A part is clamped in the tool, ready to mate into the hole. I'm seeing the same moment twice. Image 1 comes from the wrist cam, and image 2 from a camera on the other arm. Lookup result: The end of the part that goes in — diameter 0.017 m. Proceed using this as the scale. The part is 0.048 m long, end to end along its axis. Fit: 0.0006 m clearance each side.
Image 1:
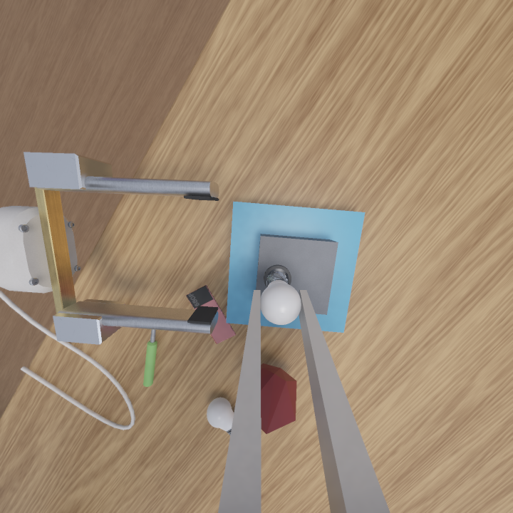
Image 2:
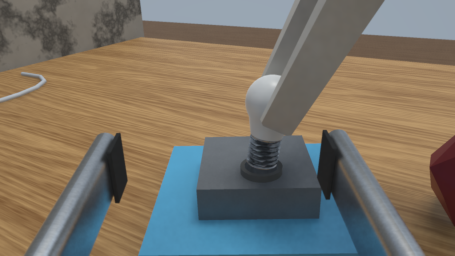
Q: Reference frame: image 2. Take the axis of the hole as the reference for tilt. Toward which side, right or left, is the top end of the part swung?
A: right
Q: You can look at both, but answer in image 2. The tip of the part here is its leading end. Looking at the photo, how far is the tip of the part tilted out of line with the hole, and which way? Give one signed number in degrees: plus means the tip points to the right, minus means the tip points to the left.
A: -9°
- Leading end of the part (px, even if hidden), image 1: (276, 280)
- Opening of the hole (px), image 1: (277, 279)
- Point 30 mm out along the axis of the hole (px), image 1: (281, 292)
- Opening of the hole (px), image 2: (261, 165)
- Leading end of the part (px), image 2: (261, 162)
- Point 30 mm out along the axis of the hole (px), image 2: (261, 114)
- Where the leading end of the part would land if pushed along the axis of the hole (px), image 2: (261, 166)
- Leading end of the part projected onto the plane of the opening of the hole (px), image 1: (276, 279)
